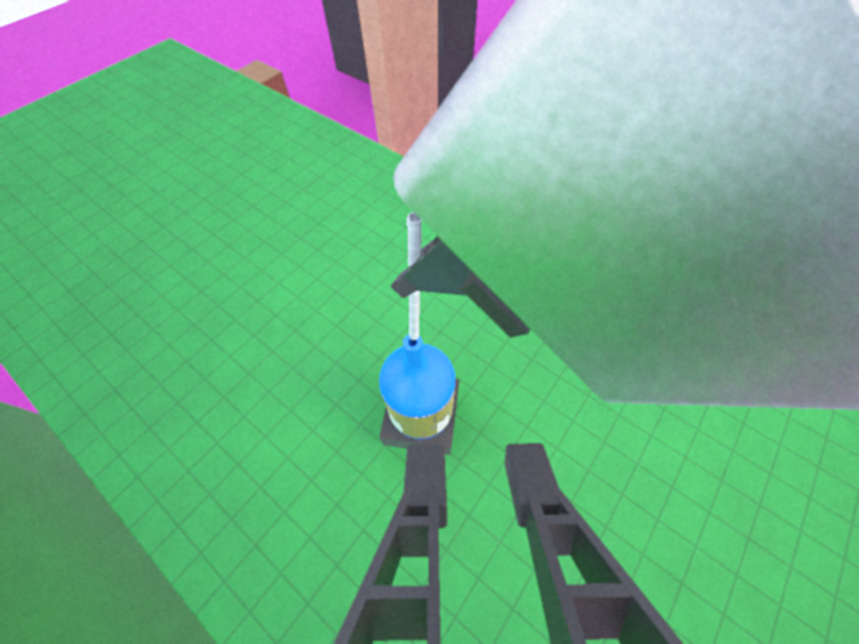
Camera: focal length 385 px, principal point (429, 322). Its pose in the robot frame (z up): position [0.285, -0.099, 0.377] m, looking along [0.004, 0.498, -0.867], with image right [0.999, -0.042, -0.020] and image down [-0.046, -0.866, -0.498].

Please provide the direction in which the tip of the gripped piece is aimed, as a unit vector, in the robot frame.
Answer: [-0.06, 0.04, -1.00]
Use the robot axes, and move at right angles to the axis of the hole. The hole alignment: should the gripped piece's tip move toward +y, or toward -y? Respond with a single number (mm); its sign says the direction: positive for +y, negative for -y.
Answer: +1
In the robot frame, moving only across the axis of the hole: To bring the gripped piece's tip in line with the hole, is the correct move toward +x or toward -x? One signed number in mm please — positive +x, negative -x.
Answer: -2
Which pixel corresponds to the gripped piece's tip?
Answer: (414, 335)
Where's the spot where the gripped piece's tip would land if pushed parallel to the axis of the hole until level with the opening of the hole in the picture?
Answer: (414, 343)
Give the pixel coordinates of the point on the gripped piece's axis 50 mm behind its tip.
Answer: (414, 294)
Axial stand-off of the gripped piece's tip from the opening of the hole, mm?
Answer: 11 mm
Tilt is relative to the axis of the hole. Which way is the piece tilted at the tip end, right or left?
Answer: Left
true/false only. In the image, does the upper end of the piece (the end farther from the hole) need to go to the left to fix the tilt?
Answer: true
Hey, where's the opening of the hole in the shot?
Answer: (412, 342)
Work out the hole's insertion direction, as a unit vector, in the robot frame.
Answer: [0.00, 0.00, -1.00]
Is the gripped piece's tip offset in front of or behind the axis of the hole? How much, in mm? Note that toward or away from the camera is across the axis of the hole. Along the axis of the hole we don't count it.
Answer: In front, 1 mm
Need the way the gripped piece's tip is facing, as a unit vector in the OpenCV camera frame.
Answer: [-0.04, 0.46, 0.89]
